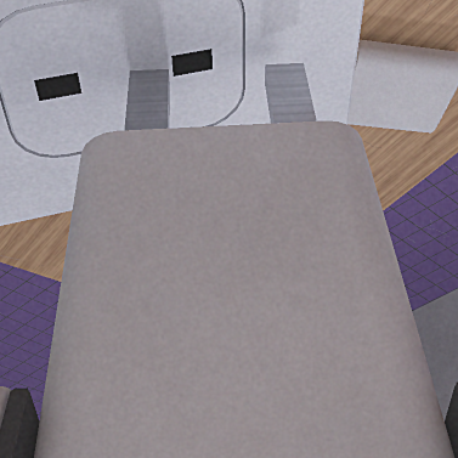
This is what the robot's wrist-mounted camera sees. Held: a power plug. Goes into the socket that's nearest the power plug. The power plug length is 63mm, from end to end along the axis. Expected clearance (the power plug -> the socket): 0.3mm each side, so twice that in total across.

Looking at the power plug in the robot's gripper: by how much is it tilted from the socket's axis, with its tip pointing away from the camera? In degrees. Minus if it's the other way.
2

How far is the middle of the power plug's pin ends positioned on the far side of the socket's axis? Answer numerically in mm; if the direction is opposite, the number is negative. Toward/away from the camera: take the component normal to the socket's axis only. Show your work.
Tip at (217, 74), socket at (126, 74)
Gap along the axis ≈ 2.9 mm
Pushed straight in, it lands at (212, 63)
Its miss has a component of 14.2 px away from the camera
Scale that way ≈ 4.54 px/mm
Offset = 14.2 / 4.54 = 3.1 mm
Answer: 3.1

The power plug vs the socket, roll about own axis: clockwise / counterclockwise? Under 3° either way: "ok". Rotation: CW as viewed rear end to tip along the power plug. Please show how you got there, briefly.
Across its tip, its midline runs from (131, 78) to (302, 70)
Matched to the socket, that would run from (131, 78) to (302, 70)
So it's rolled about 0°
Answer: ok

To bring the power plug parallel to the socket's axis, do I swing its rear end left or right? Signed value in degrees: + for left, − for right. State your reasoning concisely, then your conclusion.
Tip at (217, 74)
50 mm back along its center line: (237, 383)
If it were straight, that would be at (330, 369)
The difference has a component of 93.1 px left
At about 9.37 px/mm, that's 93.1 / 9.37 = 9.9 mm
Its rear end leans asin(9.9 / 50) = 11° that way, so its tip points right
Answer: -11

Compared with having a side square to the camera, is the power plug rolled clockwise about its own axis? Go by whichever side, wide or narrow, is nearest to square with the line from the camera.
Yes

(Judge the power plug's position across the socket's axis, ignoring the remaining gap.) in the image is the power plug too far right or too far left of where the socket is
too far right
